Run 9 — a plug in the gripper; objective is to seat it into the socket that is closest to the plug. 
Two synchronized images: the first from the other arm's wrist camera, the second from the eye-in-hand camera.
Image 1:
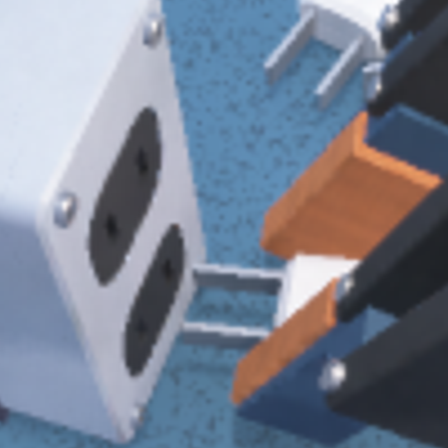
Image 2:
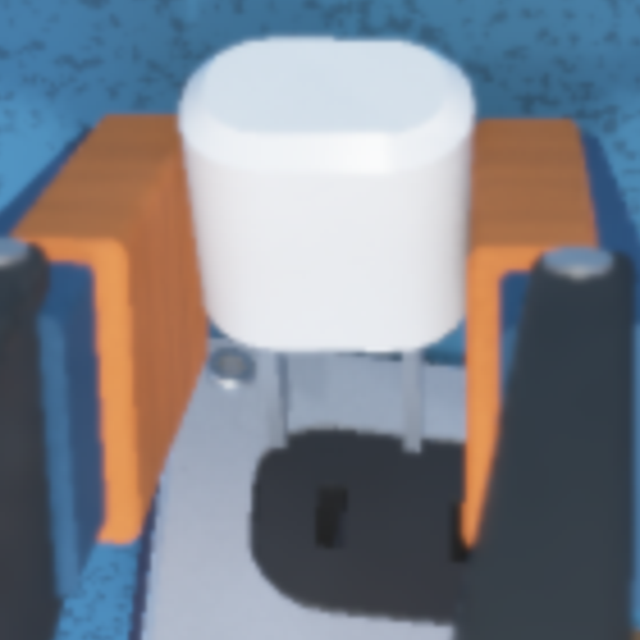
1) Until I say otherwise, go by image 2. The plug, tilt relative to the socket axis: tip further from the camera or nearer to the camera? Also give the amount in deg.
2° further
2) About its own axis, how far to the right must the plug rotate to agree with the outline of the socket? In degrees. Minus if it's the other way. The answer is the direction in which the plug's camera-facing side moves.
1
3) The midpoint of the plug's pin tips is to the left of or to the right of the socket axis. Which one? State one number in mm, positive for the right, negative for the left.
-6.9
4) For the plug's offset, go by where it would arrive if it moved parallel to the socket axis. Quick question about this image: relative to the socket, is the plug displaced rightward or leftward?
It's displaced leftward.
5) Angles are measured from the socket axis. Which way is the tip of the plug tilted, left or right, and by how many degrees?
Right, 10 degrees
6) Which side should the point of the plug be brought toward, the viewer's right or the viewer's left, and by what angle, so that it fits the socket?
The viewer's left, 10°
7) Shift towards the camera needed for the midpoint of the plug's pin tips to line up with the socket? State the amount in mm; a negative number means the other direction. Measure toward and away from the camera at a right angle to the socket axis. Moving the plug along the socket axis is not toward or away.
7.3
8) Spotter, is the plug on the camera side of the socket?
No
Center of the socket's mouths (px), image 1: (155, 301)
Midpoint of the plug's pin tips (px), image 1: (187, 303)
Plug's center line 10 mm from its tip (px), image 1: (239, 309)
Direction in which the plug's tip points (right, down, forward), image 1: [-0.99, -0.11, 0.09]
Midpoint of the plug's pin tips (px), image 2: (347, 426)
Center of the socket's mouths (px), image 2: (398, 522)
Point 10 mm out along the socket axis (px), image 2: (416, 457)
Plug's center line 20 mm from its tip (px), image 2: (337, 283)
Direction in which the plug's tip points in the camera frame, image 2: [0.00, 0.75, 0.66]
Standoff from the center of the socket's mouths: 3.1 mm
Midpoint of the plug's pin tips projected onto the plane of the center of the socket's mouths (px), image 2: (342, 446)
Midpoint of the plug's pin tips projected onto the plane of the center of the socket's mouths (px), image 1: (172, 298)
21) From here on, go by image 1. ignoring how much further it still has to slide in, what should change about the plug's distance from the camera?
make it closer
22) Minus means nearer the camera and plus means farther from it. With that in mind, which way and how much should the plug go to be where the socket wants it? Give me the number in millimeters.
-9.9 mm
